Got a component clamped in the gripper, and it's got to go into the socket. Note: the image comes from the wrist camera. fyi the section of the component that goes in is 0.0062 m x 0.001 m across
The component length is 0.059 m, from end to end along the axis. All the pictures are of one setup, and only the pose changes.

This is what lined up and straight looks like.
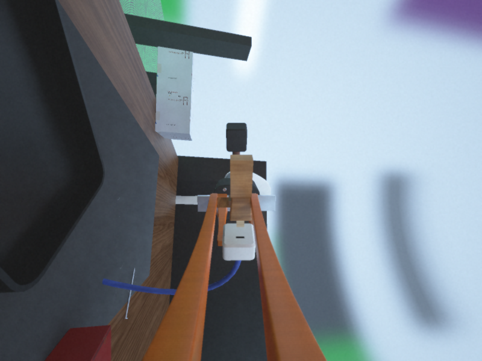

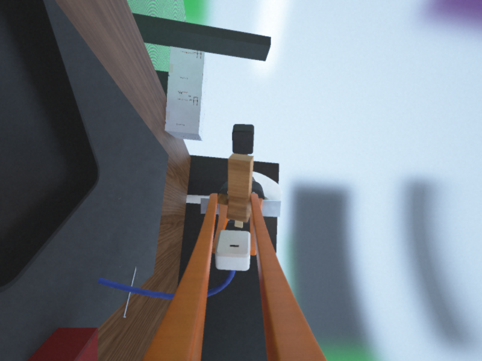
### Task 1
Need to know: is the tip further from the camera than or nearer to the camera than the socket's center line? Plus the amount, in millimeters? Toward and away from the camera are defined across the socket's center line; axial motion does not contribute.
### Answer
9.6 mm further
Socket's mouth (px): [234, 245]
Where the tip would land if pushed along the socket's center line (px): [238, 237]
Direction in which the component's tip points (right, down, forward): [-0.03, 0.88, 0.47]

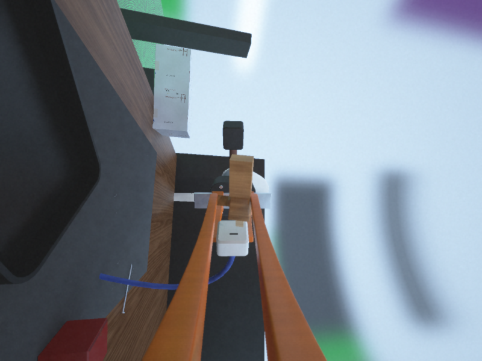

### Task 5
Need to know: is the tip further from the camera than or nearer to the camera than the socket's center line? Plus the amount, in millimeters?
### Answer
3.7 mm nearer
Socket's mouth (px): [233, 233]
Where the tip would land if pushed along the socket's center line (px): [239, 237]
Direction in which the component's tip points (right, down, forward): [-0.03, 0.86, 0.50]

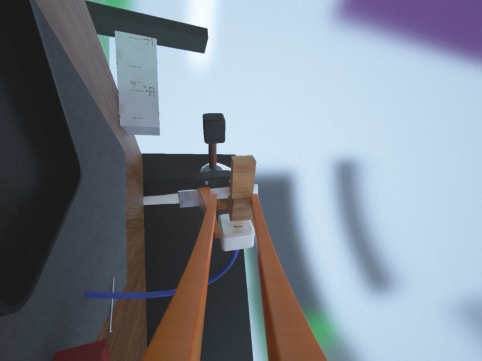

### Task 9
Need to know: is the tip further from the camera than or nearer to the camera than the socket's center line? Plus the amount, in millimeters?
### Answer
1.5 mm nearer
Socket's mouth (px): [238, 226]
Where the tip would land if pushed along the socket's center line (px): [238, 227]
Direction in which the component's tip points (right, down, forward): [-0.06, 0.85, 0.52]

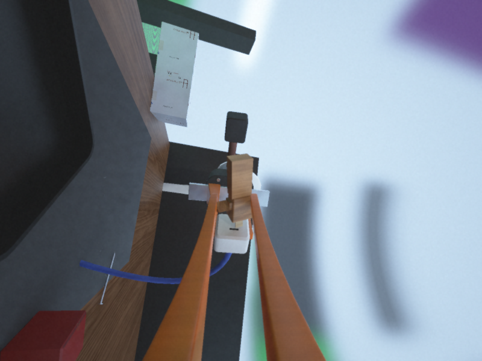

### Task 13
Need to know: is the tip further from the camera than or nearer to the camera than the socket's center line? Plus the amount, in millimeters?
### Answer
2.9 mm further
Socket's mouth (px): [234, 229]
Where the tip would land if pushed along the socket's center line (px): [238, 227]
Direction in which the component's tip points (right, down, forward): [-0.02, 0.88, 0.48]

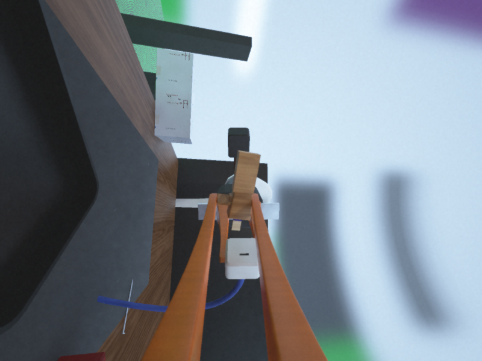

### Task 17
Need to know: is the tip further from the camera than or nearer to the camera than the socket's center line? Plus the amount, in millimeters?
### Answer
7.7 mm further
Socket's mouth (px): [244, 254]
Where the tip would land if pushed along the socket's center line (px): [235, 246]
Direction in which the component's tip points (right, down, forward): [-0.16, 0.96, 0.21]

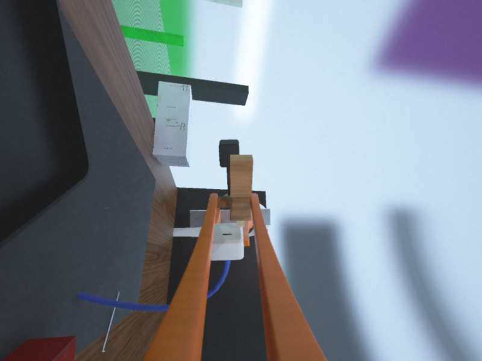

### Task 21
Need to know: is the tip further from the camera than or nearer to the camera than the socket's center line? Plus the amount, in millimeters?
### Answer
5.8 mm further
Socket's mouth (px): [227, 234]
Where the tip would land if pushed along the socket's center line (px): [240, 229]
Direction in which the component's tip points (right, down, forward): [-0.02, 0.88, 0.48]

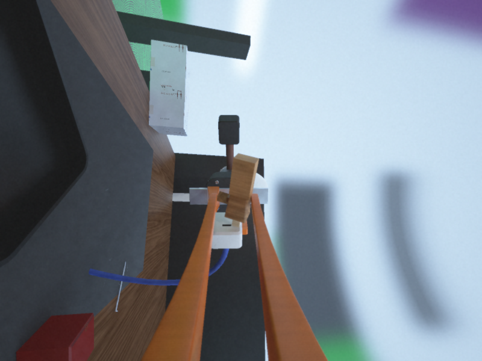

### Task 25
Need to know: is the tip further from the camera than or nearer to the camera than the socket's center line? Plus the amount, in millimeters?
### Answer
2.9 mm nearer
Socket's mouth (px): [226, 225]
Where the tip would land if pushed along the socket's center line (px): [235, 227]
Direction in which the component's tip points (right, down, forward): [-0.13, 0.86, 0.49]
